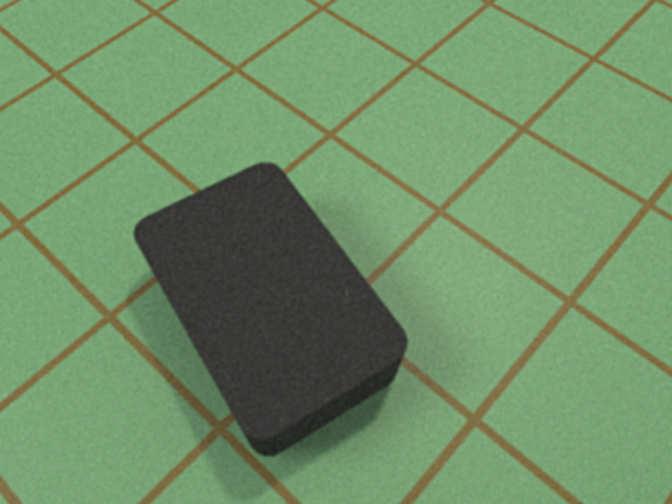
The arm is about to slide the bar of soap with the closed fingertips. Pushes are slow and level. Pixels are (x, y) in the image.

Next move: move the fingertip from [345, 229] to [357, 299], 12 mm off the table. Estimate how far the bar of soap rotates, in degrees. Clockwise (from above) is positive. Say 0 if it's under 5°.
9
